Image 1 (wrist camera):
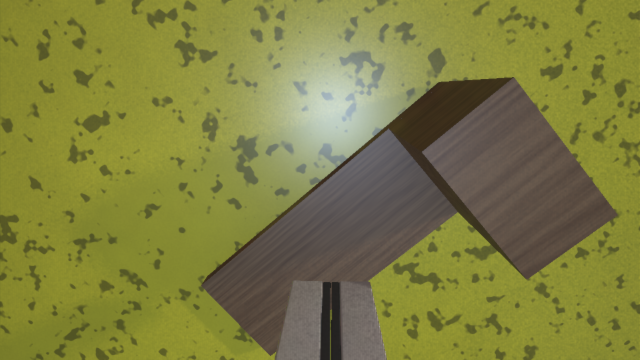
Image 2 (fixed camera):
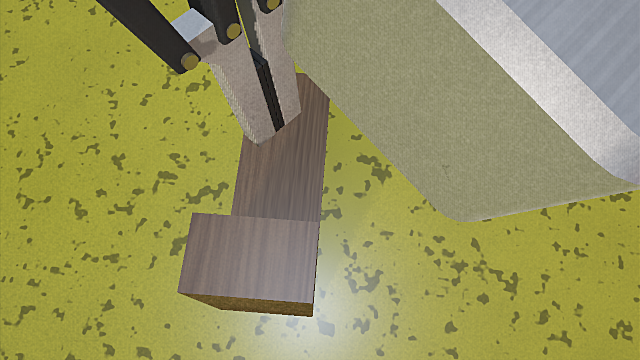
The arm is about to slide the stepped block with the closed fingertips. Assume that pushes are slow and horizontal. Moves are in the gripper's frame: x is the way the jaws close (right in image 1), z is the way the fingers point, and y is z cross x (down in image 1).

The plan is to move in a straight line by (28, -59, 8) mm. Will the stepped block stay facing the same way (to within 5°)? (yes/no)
no

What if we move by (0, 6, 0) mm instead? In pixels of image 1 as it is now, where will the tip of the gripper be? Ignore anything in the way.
(330, 310)

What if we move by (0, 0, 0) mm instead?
(331, 293)

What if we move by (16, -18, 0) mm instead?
(387, 242)

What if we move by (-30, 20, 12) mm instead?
(246, 319)
